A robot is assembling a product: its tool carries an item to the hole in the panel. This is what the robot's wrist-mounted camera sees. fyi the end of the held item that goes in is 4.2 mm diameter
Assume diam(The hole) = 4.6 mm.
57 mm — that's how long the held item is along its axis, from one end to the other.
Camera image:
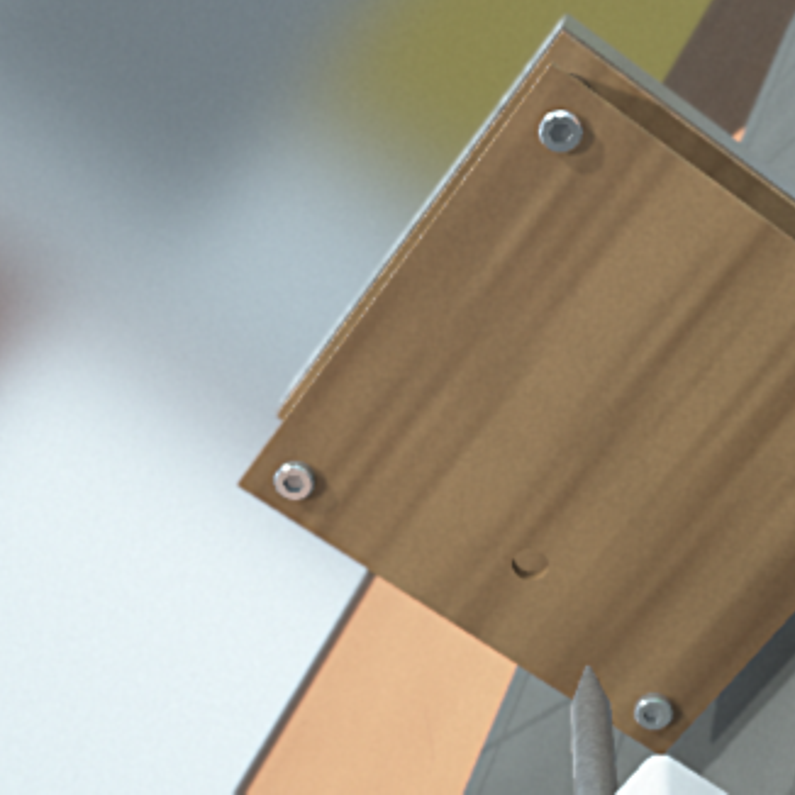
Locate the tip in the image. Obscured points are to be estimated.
[588, 667]

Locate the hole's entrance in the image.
[530, 564]

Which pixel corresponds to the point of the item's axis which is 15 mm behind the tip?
[594, 769]

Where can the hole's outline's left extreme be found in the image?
[512, 562]

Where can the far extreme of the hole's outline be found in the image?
[528, 580]

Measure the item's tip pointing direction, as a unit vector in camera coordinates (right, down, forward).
[-0.09, -0.38, 0.92]

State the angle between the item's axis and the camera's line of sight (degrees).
40°

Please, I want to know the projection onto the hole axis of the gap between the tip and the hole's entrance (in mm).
27.8 mm

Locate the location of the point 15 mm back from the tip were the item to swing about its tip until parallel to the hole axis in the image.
[580, 760]

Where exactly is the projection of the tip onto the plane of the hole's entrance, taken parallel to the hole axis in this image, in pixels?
[598, 534]

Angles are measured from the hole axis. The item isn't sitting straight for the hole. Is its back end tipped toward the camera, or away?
Away

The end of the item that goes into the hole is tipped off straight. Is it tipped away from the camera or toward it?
toward

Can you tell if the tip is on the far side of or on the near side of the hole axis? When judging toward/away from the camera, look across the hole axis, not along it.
near side

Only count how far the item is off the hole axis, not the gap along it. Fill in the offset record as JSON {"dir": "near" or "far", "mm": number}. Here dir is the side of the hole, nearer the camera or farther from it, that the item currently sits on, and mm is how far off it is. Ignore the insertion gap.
{"dir": "near", "mm": 5.4}

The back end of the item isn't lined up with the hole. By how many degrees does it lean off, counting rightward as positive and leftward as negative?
+6°
